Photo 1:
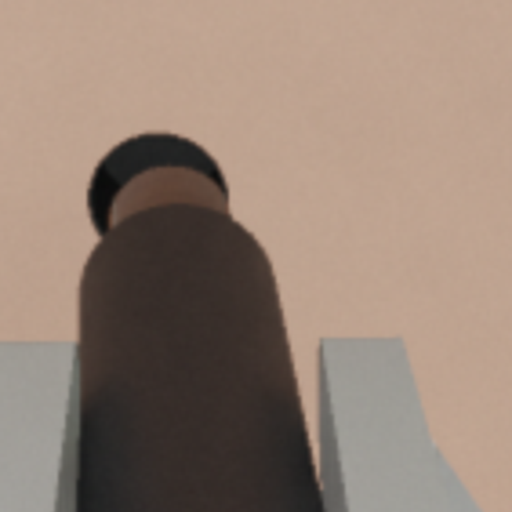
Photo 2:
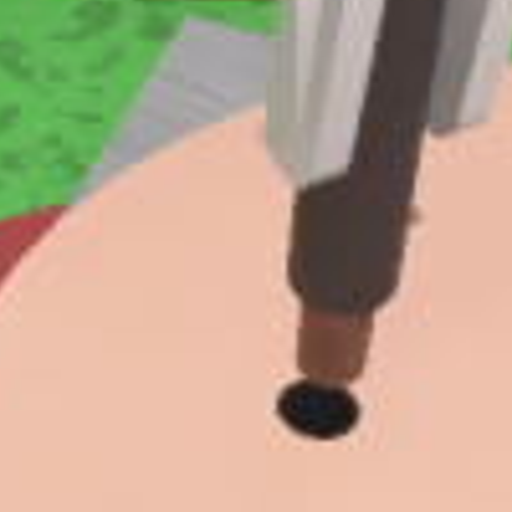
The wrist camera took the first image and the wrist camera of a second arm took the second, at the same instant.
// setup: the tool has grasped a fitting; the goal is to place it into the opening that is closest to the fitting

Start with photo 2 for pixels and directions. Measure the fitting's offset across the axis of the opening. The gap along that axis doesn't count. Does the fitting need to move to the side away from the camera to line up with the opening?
Yes
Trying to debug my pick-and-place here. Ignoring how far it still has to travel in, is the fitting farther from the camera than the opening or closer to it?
Closer
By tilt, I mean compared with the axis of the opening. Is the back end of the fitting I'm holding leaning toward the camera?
Yes.
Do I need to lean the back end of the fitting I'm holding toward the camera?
No.
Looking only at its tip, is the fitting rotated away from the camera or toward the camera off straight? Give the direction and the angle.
Away from the camera, 2°
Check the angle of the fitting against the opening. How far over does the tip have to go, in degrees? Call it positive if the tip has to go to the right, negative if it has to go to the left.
-2°
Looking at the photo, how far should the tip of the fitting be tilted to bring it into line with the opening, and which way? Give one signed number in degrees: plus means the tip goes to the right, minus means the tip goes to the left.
-2°
